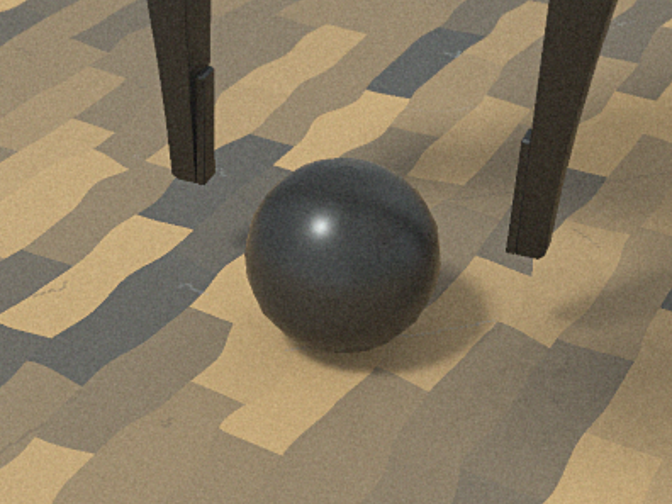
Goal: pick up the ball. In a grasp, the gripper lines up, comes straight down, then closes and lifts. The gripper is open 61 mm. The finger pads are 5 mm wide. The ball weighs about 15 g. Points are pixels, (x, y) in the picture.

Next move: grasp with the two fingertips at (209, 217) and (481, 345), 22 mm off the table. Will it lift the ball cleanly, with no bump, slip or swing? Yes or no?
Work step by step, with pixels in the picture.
Way in: clear.
The fingers overlap it by 12 mm from their tips.
They meet a corner or a slope.
That's too steep for friction to hold.
Answer: No
